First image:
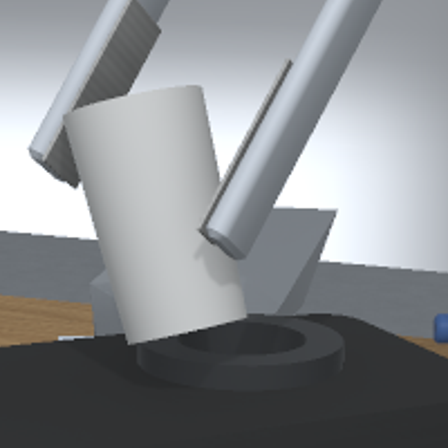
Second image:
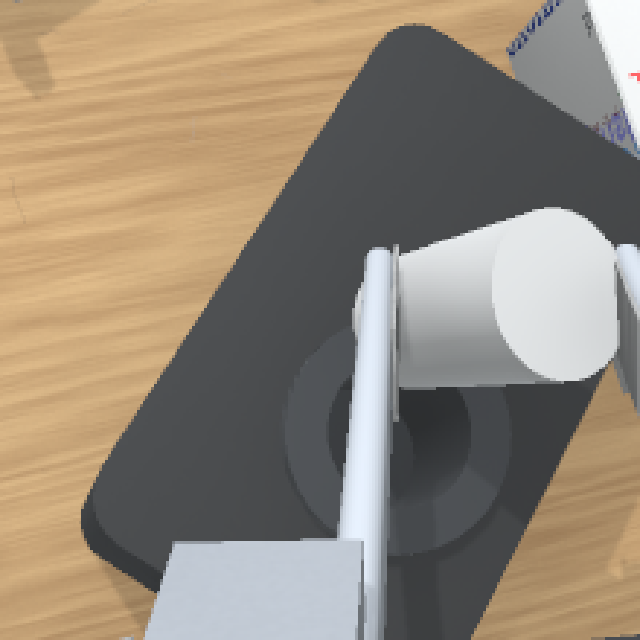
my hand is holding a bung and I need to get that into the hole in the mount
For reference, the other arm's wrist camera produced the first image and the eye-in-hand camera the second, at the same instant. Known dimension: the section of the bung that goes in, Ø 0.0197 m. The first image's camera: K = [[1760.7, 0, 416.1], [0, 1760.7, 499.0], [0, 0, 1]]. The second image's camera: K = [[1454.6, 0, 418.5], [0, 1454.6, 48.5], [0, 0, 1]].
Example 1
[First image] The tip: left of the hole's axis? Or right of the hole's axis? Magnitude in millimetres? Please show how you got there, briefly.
Tip at (187,330), hole at (241,337)
Gap along the axis ≈ 4.1 mm
Pushed straight in, it lands at (187,357)
Its miss has a component of 53.3 px left
Scale that way ≈ 6.52 px/mm
Offset = 53.3 / 6.52 = 8.2 mm
Answer: 8.2 mm left
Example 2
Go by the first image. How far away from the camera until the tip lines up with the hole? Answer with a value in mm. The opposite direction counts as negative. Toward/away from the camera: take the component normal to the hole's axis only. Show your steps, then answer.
The first image: tip at (187,330), hole at (241,337)
The second image: tip at (409,321), hole at (400,431)
Let g be the gap along the axis, d the offset away from the first image's camera, and s the offset to the right in the first image
s ≈ -8.2 mm
In the first image it looks 0.9 mm out along the axis: 0.97 g + 0.26 d = 0.9
In the second image it looks -12.9 mm across the axis (down is positive): 0.99 d + 0.13 s = -12.9
Solving: g = 4.1 mm, d = -12.0 mm
Answer: 12.0
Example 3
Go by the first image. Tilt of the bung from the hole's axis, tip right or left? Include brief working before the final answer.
Tip at (187,330)
30 mm back along its center line: (139,131)
If it were straight, that would be at (188,128)
The difference has a component of 50.2 px left
At about 6.92 px/mm, that's 50.2 / 6.92 = 7.3 mm
Its back end leans asin(7.3 / 30) = 14° that way, so its tip points right
Answer: right
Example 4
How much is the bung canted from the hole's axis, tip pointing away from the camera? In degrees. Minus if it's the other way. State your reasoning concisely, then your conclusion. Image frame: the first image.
If it were straight, the bung would be seen about 75° from end-on
It's seen about 89° from end-on
Its back end leans 89 - 75 = 14° farther from the camera, so its tip points closer to the camera
Answer: -14
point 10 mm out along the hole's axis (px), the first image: (242,275)
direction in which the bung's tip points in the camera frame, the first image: [0.22, 0.97, 0.14]
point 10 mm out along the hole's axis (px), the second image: (417,423)
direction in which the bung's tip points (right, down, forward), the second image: [-0.54, 0.25, 0.80]
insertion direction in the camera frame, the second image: [-0.24, 0.35, 0.91]
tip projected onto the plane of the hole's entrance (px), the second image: (403,326)
